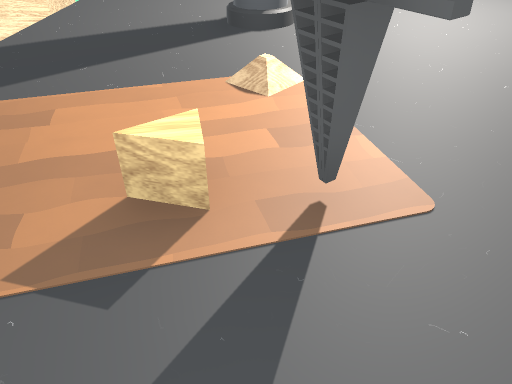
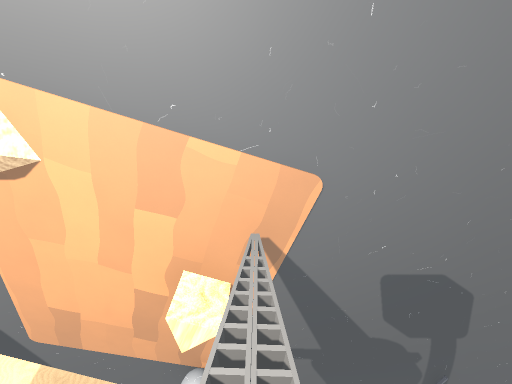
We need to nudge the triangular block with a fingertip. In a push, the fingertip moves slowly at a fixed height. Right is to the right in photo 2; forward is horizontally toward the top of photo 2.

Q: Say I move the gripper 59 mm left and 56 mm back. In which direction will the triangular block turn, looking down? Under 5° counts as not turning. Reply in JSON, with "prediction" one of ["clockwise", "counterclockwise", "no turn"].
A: {"prediction": "counterclockwise"}

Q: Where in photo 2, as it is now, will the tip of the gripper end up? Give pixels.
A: (183, 288)

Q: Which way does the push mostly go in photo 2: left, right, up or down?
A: left

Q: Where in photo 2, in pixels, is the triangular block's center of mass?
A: (197, 308)

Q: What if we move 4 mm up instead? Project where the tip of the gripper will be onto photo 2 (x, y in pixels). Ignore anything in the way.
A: (254, 241)

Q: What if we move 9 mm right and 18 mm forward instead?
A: (268, 215)

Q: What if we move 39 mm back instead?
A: (255, 275)

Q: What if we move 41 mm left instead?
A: (194, 236)

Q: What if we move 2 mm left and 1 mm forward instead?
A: (251, 236)
